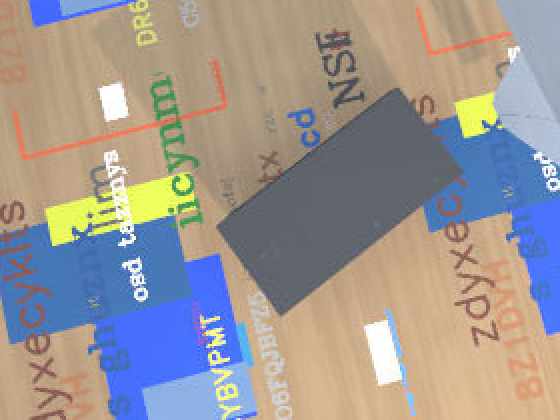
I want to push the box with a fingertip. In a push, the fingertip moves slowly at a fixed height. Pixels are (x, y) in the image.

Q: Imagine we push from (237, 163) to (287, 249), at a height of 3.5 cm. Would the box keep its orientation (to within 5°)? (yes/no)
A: no
